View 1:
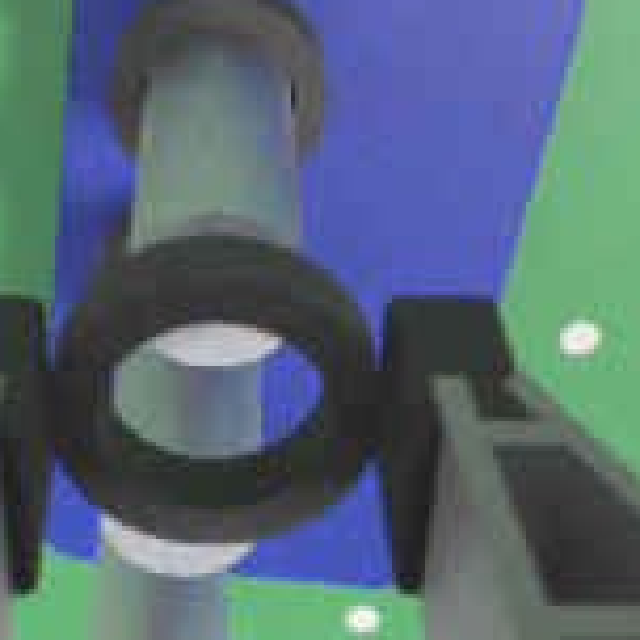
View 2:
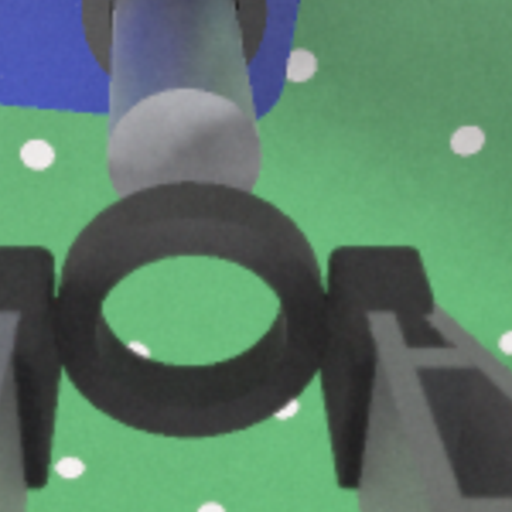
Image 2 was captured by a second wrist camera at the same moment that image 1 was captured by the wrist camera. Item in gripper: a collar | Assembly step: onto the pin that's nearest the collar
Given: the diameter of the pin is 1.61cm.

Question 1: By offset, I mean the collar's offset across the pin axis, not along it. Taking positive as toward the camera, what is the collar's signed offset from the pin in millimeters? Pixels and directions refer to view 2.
-4 mm
